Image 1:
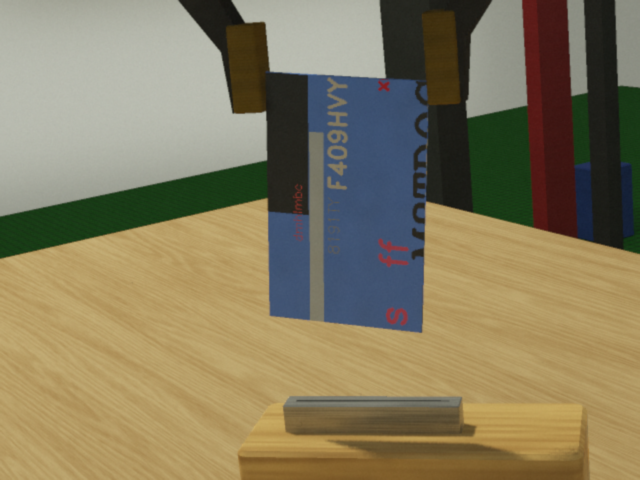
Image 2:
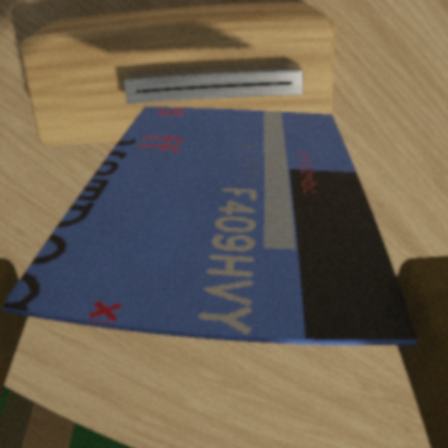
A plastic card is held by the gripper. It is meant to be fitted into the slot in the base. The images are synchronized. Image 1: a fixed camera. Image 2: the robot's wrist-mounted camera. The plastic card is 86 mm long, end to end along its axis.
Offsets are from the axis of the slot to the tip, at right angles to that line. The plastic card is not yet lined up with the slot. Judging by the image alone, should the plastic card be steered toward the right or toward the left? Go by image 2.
Toward the left
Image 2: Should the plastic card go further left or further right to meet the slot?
left
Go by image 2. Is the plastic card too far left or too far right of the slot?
right
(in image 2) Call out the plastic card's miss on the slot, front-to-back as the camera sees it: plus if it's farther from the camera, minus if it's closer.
-1 mm
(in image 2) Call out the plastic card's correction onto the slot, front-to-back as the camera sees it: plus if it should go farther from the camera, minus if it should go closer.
+1 mm
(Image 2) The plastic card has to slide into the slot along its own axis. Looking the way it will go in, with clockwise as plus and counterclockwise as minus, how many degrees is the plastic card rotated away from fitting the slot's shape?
+3°
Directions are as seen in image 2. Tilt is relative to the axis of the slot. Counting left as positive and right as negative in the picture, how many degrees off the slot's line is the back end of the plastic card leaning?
6°
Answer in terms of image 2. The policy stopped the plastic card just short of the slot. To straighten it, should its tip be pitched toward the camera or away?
Its tip should be pitched toward the camera.
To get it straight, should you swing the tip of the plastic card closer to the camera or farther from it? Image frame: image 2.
closer
